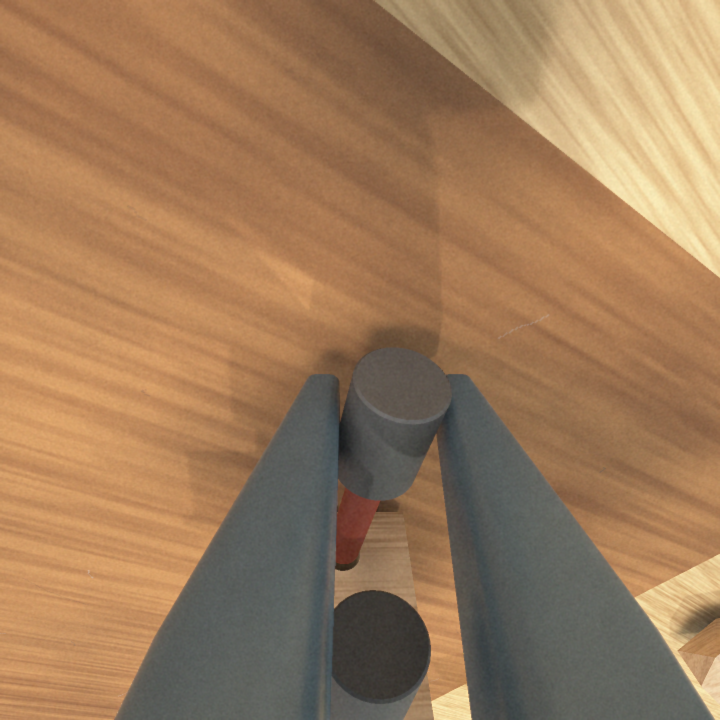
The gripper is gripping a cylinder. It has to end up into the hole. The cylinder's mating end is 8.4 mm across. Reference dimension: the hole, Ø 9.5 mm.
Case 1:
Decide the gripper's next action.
Swing the cylinder's rear end 4.7° left and 3.1° away from the camera, pivoting on its tip. Then guide it straight in.
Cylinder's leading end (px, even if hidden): [342, 549]
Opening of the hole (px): [342, 553]
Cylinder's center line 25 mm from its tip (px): [360, 499]
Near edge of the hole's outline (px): [339, 570]
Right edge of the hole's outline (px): [360, 557]
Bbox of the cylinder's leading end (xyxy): [328, 536, 356, 563]
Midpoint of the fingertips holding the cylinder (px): [387, 394]
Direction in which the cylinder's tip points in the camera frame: [-0.18, 0.69, 0.70]
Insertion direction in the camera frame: [-0.11, 0.74, 0.66]
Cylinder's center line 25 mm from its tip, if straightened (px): [352, 493]
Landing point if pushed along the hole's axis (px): [342, 553]
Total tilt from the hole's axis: 5.6°
